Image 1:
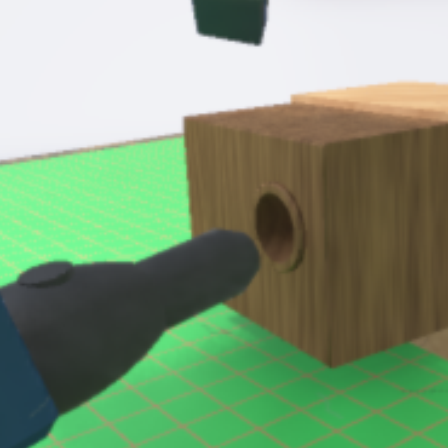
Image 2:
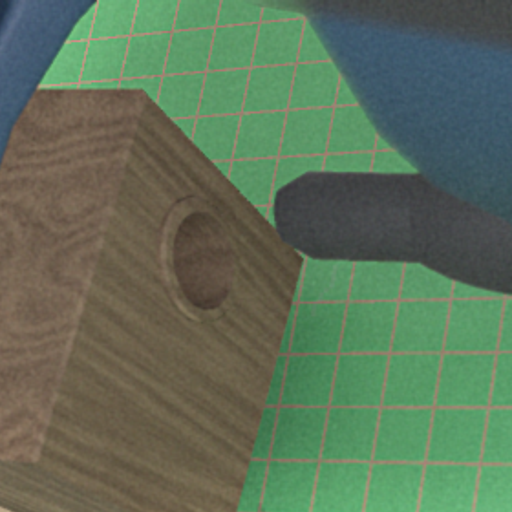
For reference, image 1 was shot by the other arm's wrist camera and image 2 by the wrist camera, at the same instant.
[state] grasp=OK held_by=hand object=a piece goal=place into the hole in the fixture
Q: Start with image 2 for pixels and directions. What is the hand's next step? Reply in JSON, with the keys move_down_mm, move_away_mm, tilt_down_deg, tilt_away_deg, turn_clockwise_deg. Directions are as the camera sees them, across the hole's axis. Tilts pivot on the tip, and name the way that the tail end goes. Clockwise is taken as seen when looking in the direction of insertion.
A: {"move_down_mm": 5.9, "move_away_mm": -3.9, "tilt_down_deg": 1, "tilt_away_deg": -10, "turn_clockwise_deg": 0}
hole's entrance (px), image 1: [274, 228]
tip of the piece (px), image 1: [246, 252]
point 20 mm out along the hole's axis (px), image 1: [161, 253]
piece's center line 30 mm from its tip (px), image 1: [61, 336]
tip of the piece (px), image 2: [285, 215]
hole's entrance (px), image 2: [204, 261]
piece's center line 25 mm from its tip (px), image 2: [480, 220]
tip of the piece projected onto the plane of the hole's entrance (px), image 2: [220, 212]
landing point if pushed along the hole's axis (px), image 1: [299, 240]

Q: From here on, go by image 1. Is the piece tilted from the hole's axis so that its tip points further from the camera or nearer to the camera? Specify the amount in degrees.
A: further, 3°

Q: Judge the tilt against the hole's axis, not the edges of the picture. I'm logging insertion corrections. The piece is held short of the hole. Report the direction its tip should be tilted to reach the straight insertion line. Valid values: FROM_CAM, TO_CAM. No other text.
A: TO_CAM
